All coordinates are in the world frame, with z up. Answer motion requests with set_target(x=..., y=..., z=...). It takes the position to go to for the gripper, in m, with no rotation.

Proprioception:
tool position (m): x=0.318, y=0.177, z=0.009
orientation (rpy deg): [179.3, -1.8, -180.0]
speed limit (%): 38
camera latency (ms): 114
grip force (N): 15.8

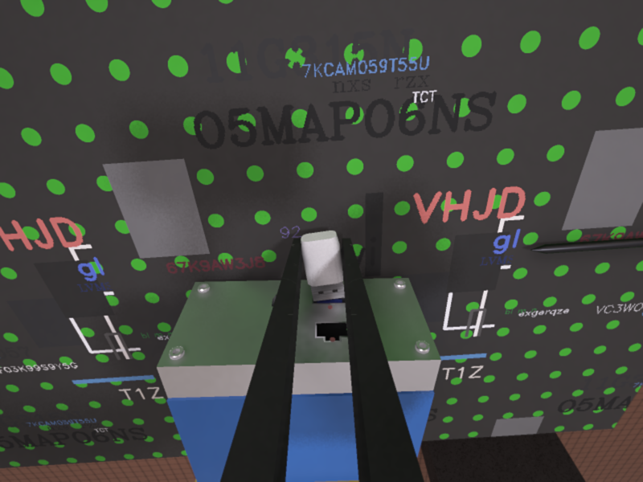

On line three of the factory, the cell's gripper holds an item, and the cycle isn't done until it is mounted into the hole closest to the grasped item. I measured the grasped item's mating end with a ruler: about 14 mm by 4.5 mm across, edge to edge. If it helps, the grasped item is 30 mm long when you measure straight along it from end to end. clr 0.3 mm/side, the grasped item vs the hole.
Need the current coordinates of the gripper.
x=0.318, y=0.177, z=0.009
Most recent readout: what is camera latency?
114 ms
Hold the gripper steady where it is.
set_target(x=0.318, y=0.177, z=0.009)
